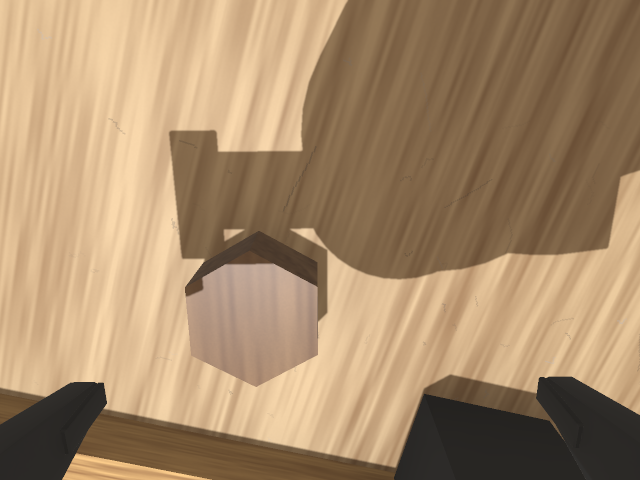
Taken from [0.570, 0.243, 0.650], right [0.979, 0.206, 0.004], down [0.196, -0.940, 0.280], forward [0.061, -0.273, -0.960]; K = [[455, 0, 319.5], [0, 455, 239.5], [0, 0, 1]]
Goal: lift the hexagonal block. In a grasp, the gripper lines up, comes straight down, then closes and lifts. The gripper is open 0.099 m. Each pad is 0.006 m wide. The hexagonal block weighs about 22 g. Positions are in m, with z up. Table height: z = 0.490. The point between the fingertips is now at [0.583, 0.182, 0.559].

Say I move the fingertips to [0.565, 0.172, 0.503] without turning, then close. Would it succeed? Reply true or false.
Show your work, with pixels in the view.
Open fingertips: [123, 313] and [405, 310]
Their height above the table: 0.013 m
Way in: clear.
The fingers overlap it by 0.011 m from their tips.
Width at the pads: 0.041 m
Once gripped, the pads press on it head-on.
Weight: about 22 g
Center of mass: [257, 306], 0.002 m horizontally from the middle of where it's gripped
The pads can hold that.
Answer: true

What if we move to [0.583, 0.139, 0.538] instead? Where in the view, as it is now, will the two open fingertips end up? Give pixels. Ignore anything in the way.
[125, 473] and [456, 469]

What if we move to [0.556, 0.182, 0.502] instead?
[100, 279] and [386, 276]

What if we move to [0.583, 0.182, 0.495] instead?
[184, 287] and [456, 284]
